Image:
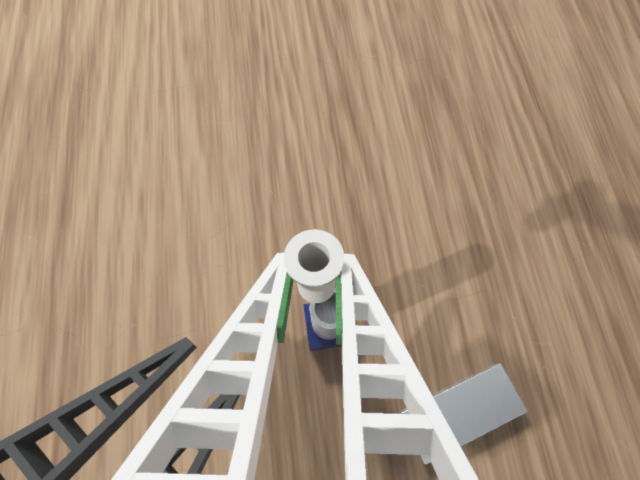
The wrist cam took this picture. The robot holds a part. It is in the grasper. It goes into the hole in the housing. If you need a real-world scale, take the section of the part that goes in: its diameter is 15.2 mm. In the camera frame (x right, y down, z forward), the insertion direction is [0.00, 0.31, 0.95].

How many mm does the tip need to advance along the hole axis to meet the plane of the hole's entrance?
Hard to tell when looking along the axis: probably 25 to 46 mm. A look from the side would help.
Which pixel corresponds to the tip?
(316, 285)
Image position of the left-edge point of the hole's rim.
(314, 307)
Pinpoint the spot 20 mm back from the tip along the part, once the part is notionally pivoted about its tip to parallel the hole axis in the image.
(316, 273)
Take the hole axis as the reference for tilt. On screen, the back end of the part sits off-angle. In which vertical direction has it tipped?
Up
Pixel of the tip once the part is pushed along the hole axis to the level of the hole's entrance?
(317, 300)
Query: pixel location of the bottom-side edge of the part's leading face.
(316, 303)
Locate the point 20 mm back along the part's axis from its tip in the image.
(315, 268)
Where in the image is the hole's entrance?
(330, 307)
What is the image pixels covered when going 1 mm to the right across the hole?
2.0
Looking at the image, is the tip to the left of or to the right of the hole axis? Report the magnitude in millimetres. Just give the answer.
6.4 mm left
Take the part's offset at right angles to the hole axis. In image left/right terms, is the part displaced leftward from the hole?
Yes
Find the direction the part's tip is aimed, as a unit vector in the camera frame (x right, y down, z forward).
[0.02, 0.41, 0.91]
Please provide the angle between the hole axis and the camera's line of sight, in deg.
9
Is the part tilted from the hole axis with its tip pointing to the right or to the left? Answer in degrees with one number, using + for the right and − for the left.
1
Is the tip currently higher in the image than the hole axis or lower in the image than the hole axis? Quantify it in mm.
3.5 mm higher
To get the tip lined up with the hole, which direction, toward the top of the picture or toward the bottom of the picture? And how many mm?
3.5 mm down
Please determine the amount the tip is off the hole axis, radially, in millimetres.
7.3
